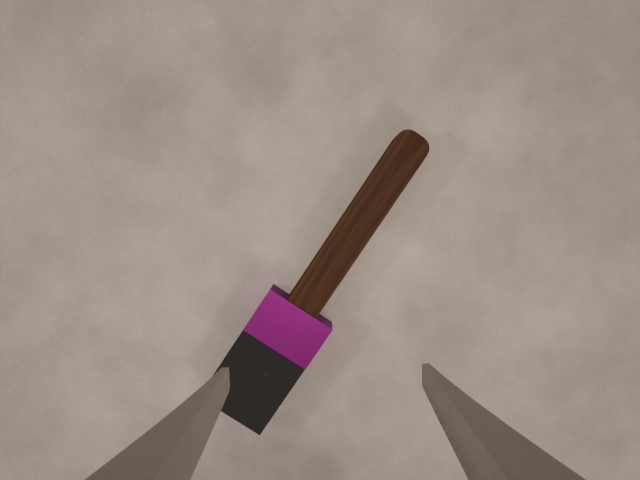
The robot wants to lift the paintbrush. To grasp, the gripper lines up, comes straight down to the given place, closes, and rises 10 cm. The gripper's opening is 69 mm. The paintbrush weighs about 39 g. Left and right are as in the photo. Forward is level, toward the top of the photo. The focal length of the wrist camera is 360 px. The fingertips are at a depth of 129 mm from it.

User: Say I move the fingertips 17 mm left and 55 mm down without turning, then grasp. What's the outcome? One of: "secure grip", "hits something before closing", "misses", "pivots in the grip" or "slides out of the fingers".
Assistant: misses
